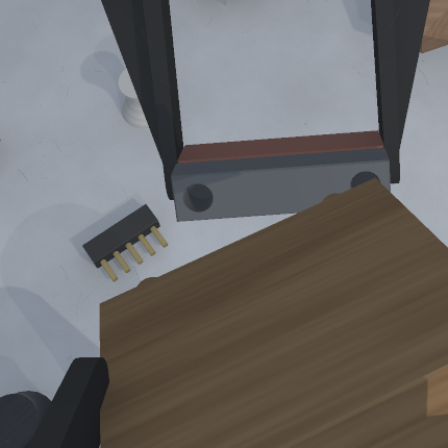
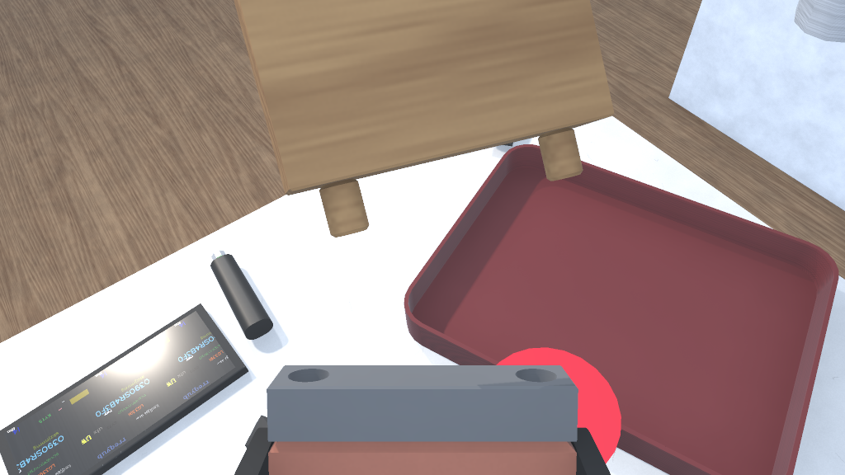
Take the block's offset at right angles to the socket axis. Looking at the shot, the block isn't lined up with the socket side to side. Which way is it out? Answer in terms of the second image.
Right
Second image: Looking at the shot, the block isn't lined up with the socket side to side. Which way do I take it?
Left
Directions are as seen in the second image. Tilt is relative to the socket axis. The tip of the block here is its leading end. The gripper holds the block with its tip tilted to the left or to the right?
The tip is tilted to the right.
